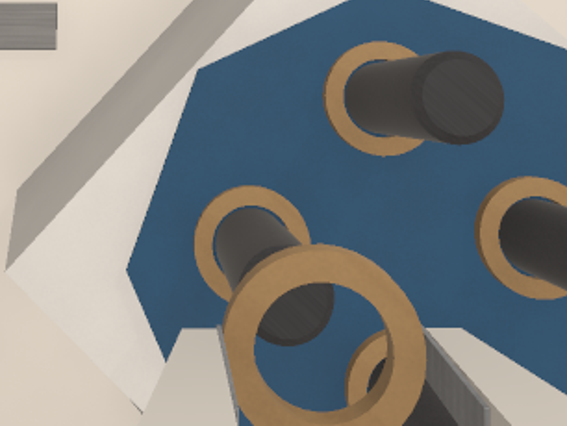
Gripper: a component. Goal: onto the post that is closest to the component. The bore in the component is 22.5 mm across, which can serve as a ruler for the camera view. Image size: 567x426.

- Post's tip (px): (287, 297)
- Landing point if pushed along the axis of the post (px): (286, 295)
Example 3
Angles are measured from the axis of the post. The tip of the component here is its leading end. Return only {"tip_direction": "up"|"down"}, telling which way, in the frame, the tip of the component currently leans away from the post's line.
{"tip_direction": "up"}
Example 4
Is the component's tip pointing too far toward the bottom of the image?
No
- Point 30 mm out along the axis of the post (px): (319, 343)
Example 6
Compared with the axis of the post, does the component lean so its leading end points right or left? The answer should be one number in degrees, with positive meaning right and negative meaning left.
2
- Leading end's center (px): (318, 342)
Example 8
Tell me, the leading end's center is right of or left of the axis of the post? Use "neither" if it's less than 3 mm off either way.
neither
